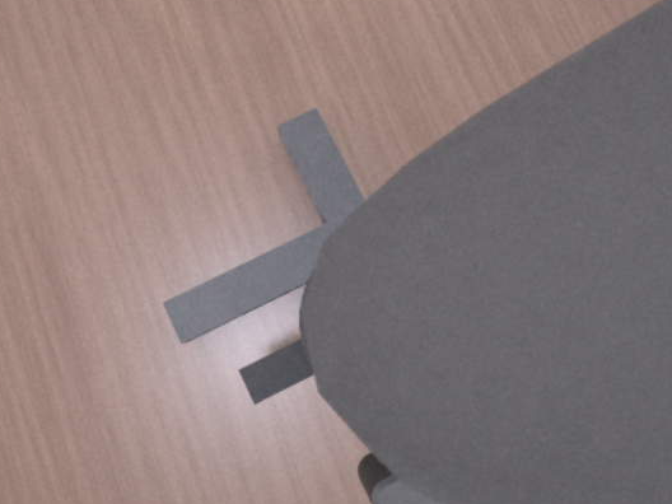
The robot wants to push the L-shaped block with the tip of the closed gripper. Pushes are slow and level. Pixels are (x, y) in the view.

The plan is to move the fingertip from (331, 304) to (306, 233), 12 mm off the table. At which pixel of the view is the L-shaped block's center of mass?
(291, 237)

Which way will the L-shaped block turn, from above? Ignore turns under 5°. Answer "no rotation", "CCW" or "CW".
CCW
